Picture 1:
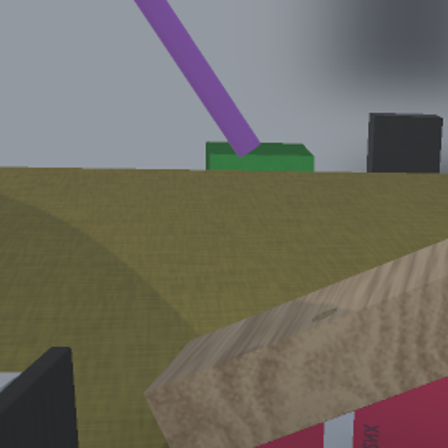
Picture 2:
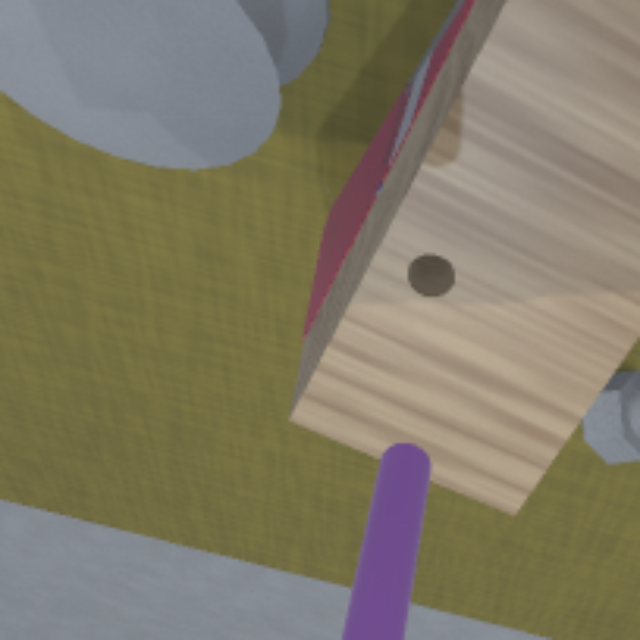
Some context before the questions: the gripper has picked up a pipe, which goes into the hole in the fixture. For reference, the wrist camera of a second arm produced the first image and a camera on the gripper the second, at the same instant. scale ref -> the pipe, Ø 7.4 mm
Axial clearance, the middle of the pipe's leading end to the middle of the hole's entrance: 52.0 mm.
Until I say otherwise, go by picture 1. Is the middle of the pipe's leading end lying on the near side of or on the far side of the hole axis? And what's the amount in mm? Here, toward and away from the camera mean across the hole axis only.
near side, 1.3 mm
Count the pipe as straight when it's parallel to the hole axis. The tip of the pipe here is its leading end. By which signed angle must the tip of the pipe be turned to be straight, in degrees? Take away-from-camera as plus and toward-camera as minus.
-3°
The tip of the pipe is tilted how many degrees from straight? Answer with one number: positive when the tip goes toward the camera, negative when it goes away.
-3°
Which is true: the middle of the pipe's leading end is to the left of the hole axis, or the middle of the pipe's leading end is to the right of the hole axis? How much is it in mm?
right, 0.4 mm
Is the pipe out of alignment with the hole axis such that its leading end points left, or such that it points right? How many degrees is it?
right, 9°
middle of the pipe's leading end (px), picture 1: (249, 150)
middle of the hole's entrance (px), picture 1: (324, 315)
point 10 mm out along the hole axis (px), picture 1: (309, 284)
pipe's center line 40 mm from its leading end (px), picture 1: (166, 25)
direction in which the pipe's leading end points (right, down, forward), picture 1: [0.52, 0.82, 0.26]
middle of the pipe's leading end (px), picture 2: (405, 465)
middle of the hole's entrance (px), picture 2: (431, 276)
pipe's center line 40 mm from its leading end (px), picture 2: (376, 620)
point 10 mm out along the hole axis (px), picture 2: (428, 308)
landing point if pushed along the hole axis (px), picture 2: (423, 276)
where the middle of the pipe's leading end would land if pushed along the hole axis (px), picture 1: (325, 315)
